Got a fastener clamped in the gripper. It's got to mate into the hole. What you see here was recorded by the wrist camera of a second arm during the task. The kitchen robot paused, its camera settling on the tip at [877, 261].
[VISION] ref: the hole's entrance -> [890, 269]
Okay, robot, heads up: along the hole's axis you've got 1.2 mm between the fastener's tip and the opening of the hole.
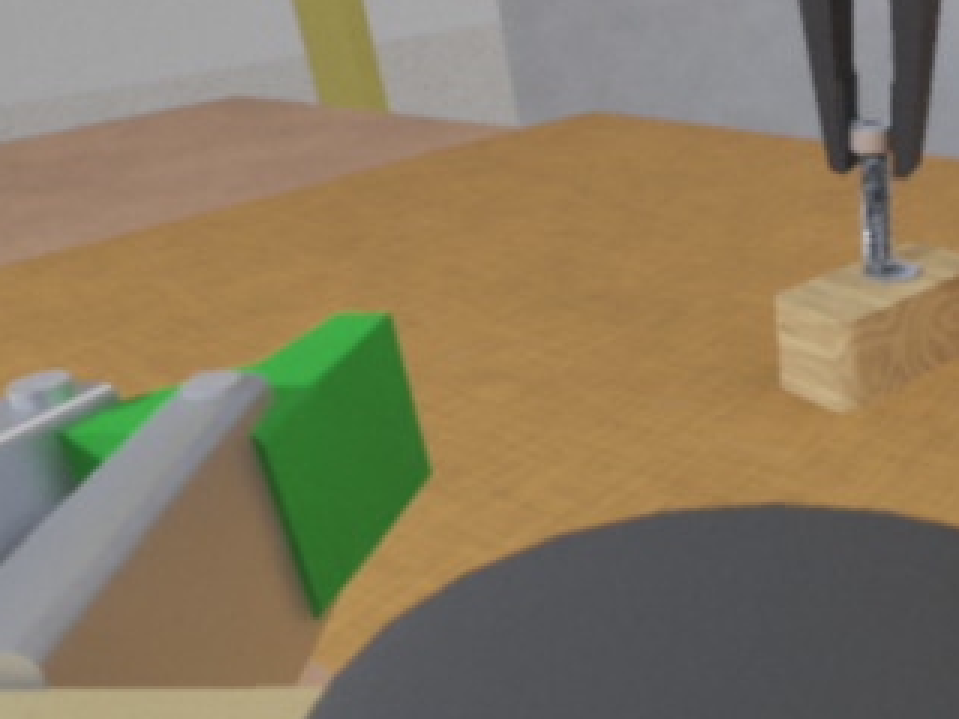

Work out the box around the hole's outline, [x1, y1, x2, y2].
[873, 263, 907, 275]
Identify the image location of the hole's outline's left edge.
[873, 269]
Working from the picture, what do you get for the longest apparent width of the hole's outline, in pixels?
34
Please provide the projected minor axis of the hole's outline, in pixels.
12
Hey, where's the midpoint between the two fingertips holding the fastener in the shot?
[875, 171]
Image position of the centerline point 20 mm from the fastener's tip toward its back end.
[875, 204]
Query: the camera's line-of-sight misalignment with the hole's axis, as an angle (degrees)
69
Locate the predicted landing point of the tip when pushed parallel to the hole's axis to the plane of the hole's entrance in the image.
[877, 264]
